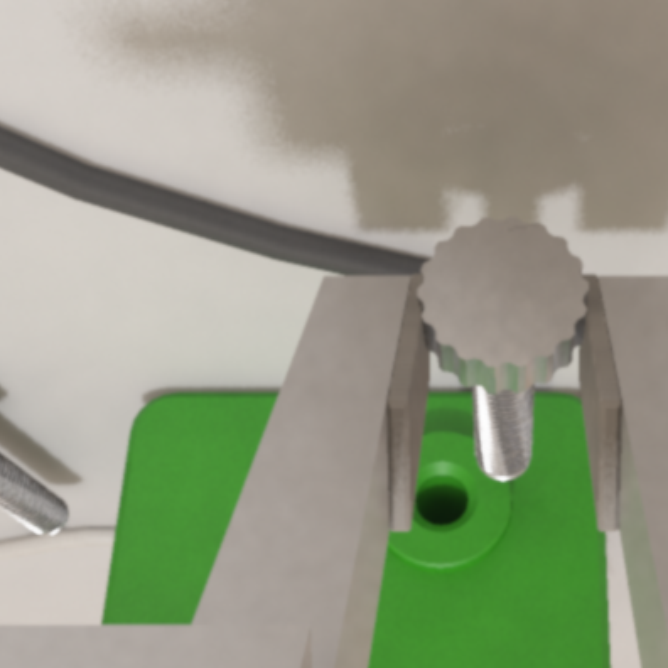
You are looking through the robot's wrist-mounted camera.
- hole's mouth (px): [441, 496]
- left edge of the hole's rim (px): [414, 498]
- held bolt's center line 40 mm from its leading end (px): [503, 326]
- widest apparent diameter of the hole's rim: 54 px
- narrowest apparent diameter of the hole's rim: 51 px
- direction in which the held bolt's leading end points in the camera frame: [0.00, 0.54, 0.84]
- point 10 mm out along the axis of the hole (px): [439, 474]
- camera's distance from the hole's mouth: 24.3 cm

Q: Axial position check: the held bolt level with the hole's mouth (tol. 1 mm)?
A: no
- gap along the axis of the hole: 36.2 mm
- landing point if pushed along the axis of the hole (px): [503, 539]
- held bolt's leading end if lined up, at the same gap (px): [432, 407]

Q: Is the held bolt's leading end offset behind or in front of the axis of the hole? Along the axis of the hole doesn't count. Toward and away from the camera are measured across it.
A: in front

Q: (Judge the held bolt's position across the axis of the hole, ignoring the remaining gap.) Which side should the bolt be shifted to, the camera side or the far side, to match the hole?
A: The far side, 7.8 mm.

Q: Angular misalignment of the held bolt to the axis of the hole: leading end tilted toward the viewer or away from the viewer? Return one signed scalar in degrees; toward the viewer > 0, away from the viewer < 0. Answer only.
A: 0.0
